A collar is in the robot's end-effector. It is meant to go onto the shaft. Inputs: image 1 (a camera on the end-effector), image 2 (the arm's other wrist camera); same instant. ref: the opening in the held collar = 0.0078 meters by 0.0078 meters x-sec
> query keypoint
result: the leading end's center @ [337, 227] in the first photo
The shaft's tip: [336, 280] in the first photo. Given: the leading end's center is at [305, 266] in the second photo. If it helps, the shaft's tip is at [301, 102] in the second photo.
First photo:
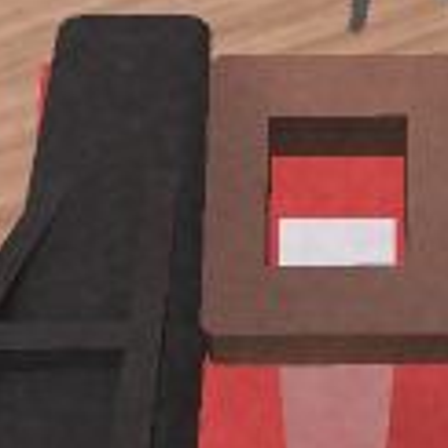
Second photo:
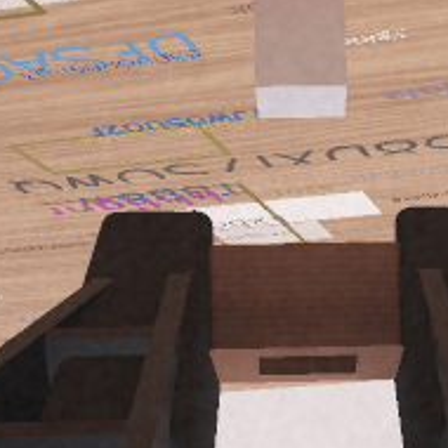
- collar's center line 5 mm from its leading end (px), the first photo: [337, 204]
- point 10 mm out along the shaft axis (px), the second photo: [304, 219]
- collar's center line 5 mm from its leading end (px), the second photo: [306, 326]
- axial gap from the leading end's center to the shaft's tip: 1.39 cm
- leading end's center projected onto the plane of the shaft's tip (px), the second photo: [301, 101]
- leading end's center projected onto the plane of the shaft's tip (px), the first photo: [337, 284]
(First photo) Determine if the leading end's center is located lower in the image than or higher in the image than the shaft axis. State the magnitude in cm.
lower, 0.02 cm
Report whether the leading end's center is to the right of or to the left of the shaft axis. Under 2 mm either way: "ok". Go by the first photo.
ok
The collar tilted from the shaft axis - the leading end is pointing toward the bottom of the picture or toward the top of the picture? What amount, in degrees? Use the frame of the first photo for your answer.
0.0°
